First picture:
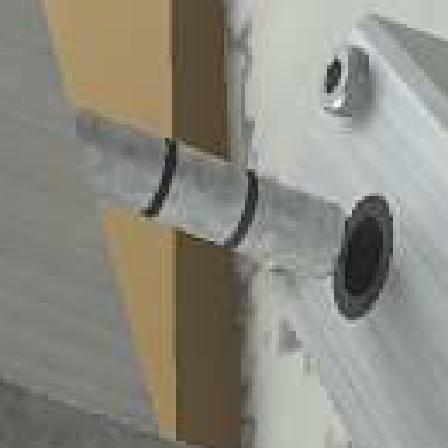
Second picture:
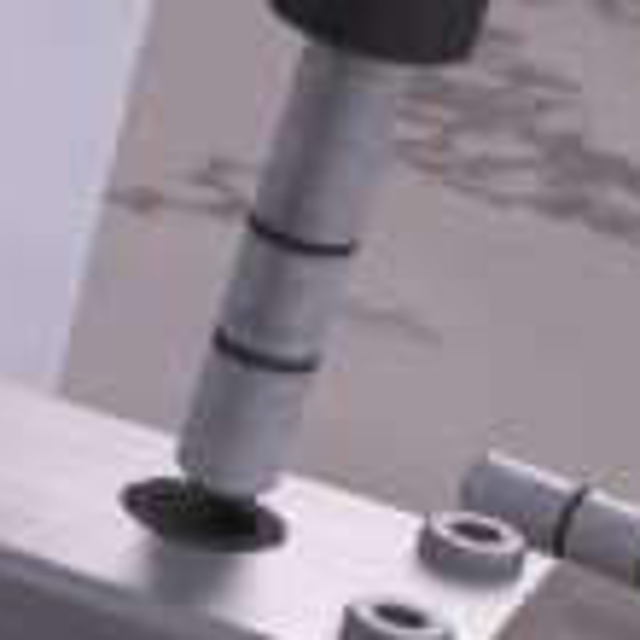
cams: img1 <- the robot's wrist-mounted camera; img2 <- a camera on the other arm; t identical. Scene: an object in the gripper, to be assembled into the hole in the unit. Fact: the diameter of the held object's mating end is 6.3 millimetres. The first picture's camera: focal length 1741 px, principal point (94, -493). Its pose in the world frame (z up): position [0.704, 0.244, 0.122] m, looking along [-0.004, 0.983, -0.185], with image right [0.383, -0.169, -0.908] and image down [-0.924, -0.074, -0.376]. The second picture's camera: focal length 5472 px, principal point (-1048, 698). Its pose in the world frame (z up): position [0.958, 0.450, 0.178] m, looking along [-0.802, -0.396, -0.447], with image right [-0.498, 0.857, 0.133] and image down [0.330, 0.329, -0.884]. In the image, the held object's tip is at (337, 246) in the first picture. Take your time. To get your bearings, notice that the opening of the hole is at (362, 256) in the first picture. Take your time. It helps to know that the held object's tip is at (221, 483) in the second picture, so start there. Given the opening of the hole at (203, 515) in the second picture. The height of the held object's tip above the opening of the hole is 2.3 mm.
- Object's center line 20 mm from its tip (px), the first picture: (123, 164)
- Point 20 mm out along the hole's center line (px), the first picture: (149, 184)
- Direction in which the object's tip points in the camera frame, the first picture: [0.91, 0.39, 0.13]
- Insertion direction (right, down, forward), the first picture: [0.91, 0.38, 0.18]
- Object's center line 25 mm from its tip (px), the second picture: (344, 102)
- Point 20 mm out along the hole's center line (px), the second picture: (284, 207)
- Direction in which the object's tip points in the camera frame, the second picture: [-0.17, 0.86, 0.48]
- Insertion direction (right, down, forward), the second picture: [-0.13, 0.88, 0.45]
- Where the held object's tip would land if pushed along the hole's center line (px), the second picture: (212, 517)
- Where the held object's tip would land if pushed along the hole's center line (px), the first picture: (360, 253)
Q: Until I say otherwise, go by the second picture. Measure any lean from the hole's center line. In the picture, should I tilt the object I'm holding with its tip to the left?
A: No
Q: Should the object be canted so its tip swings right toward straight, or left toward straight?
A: Right
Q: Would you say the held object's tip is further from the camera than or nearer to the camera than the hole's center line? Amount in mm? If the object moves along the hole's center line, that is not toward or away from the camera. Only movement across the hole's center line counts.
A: 0 mm
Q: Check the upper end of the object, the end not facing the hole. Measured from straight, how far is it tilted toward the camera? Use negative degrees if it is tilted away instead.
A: 2°
